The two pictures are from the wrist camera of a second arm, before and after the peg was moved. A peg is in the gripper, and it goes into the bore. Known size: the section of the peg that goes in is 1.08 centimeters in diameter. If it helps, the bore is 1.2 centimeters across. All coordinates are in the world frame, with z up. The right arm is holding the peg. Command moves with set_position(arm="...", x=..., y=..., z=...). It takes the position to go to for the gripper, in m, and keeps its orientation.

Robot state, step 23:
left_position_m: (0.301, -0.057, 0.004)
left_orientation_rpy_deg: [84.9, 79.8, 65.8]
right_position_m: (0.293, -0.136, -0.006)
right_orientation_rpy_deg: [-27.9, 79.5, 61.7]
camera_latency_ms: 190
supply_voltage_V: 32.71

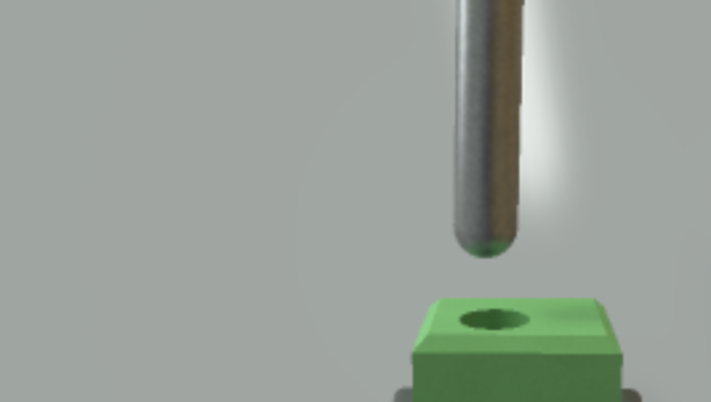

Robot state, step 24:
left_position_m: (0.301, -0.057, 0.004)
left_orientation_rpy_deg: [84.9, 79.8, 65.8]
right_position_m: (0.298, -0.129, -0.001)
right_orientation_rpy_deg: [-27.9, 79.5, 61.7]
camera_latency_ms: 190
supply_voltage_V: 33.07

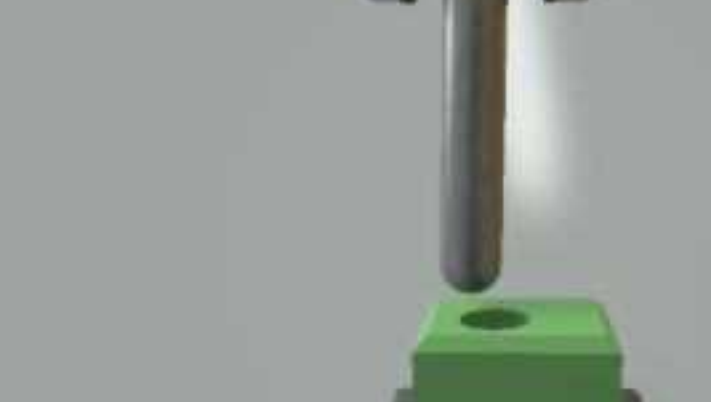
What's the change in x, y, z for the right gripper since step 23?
(0.005, 0.007, 0.005)
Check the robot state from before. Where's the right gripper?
(0.298, -0.129, -0.001)
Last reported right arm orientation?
[-27.9, 79.5, 61.7]
